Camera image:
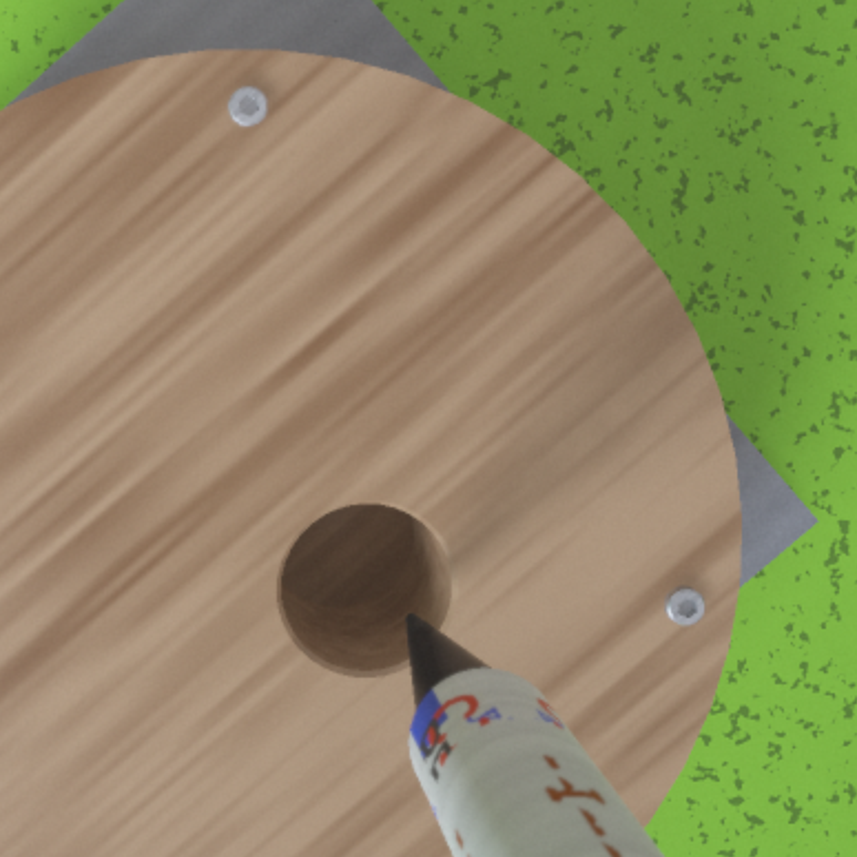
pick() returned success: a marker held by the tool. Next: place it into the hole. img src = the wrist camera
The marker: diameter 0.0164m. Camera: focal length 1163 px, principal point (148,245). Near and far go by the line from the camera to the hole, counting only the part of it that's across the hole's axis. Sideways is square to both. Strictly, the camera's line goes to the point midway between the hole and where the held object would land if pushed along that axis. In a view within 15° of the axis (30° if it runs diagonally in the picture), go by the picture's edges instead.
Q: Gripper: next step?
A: Shift the marker 3 mm to the left and 6 mm nearer to the camera. Then guide it straight in.
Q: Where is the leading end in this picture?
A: (411,618)
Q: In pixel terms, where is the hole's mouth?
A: (367,589)
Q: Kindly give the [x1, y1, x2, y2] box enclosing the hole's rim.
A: [281, 505, 453, 672]
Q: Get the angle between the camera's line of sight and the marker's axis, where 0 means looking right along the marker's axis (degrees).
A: 25.4
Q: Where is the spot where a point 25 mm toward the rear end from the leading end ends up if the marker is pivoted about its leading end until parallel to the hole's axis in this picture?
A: (461,703)
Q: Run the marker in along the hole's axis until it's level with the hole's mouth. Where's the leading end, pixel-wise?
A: (407,612)
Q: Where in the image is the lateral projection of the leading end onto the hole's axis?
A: (370,595)
